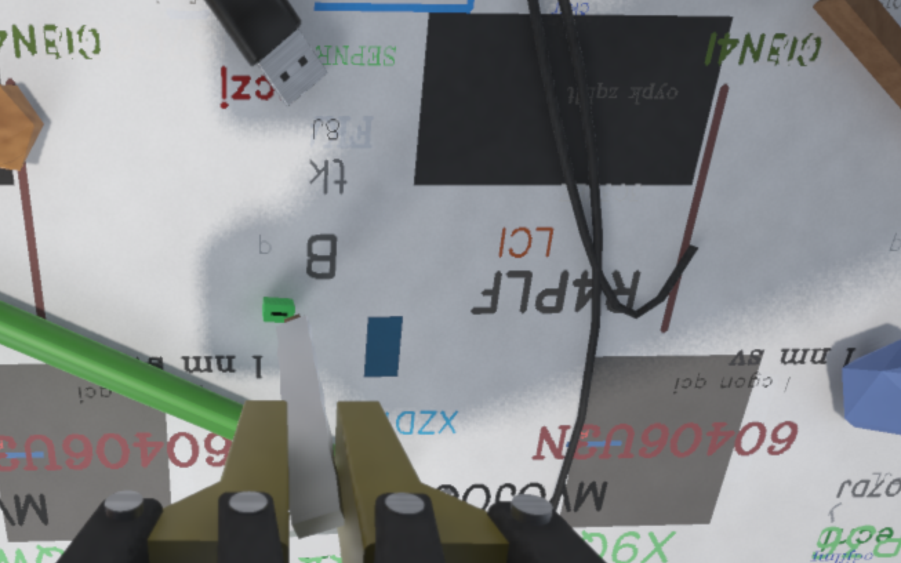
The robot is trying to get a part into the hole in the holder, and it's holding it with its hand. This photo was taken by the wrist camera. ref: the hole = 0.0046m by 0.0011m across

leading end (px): x=292, y=317
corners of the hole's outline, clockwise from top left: x=270, y=311, x=287, y=312, x=287, y=316, x=270, y=315
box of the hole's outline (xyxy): [270, 311, 287, 316]
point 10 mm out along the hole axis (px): x=282, y=325
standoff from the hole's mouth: 2 mm
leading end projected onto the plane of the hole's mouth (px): x=291, y=315
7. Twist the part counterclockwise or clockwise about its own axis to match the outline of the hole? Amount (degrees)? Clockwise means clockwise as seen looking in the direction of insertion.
26.8 deg clockwise
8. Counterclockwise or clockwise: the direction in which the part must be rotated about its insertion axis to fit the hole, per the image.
clockwise
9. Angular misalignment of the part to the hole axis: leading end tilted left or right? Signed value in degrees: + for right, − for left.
+3.8
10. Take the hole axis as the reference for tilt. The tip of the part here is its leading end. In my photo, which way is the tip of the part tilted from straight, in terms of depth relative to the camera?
Toward the camera
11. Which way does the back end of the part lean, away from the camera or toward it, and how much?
Away from the camera, 6.0 degrees.
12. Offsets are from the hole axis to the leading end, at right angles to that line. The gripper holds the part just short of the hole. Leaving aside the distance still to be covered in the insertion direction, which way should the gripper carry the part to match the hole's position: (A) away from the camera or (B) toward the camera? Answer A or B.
B
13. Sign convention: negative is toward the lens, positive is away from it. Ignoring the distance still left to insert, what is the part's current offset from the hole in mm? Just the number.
1
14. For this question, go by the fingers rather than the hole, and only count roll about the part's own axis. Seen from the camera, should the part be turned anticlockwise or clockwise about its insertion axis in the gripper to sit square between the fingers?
Clockwise
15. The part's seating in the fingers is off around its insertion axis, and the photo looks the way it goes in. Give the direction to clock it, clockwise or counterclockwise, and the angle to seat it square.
clockwise, 21.4°
